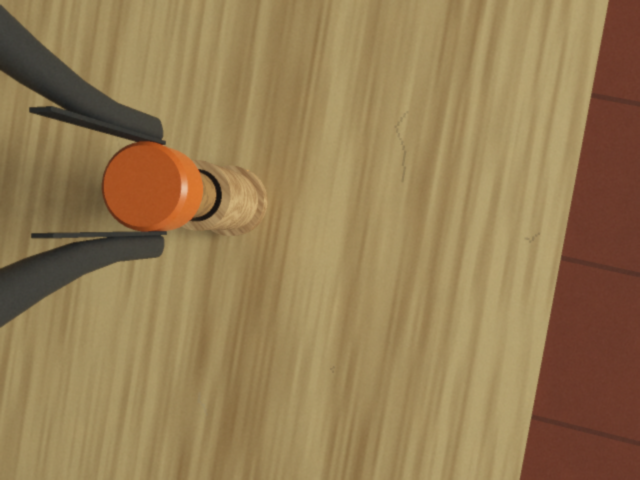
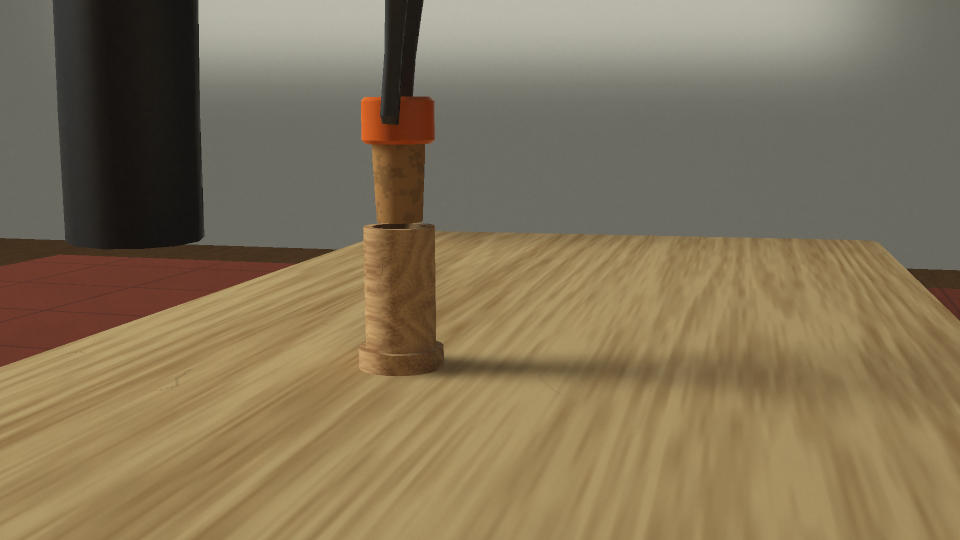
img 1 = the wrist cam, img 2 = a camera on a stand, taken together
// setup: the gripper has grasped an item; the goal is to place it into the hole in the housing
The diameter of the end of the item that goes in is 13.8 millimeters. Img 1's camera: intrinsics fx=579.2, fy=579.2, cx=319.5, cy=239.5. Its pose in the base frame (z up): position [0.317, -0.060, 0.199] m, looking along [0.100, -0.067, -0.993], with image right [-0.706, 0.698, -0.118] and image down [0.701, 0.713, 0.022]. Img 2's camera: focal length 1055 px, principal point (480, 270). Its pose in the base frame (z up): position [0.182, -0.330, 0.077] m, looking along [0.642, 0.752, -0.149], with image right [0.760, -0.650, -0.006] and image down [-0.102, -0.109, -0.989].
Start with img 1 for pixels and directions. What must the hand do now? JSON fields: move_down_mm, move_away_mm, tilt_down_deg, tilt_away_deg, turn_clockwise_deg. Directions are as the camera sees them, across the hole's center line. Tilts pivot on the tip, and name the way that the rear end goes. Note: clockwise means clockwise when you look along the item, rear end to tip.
{"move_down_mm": 0.0, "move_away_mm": -0.3, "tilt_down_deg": 0, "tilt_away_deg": 0, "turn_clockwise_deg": 0}
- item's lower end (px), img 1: (193, 194)
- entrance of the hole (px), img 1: (196, 195)
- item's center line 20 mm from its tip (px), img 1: (165, 189)
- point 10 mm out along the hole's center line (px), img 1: (183, 193)
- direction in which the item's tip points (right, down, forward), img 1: [0.12, -0.02, 0.99]
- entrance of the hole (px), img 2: (399, 226)
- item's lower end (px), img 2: (399, 221)
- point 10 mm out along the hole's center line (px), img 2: (398, 188)
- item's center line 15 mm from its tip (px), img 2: (398, 165)
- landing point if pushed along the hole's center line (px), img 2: (399, 226)
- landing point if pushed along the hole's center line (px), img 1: (195, 194)
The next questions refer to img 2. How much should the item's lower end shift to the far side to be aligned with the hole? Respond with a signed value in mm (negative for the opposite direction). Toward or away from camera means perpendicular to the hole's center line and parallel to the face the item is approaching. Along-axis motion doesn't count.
0
